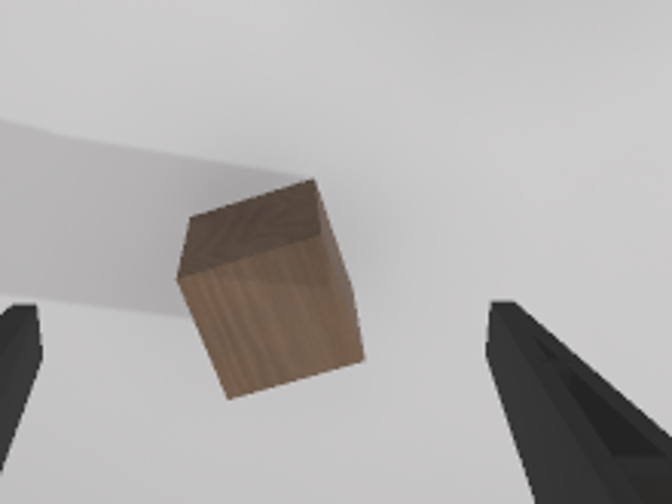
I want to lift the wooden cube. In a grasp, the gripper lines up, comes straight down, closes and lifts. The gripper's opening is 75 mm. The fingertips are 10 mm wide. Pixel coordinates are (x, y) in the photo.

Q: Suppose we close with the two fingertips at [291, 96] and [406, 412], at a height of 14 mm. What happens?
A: It's held firmly, and lifts cleanly.
